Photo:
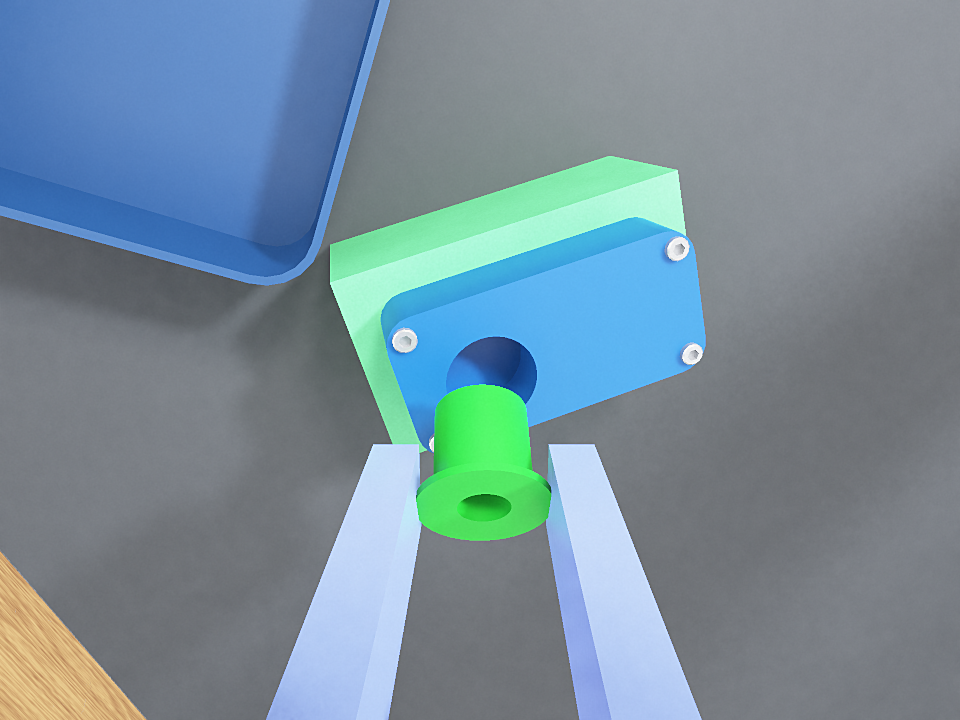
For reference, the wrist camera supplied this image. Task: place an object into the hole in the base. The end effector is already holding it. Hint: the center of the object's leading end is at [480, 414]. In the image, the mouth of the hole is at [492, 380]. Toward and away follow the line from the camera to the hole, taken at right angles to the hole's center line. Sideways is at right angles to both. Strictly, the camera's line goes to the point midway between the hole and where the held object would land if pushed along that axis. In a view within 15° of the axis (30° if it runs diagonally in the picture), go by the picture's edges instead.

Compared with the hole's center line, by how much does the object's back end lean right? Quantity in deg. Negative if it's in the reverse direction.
-19
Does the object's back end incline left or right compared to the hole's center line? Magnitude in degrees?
19 deg left
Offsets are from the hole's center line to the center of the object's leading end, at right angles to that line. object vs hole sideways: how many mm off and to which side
6.9 mm, left
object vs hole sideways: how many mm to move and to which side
6.9 mm, right
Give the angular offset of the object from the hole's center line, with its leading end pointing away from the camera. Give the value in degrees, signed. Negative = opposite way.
-19
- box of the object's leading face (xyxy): [434, 384, 526, 440]
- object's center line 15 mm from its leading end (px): [482, 463]
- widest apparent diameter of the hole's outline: 93 px
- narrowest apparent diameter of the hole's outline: 82 px
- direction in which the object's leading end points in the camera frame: [-0.03, -0.73, 0.68]
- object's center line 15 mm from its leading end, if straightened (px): [494, 442]
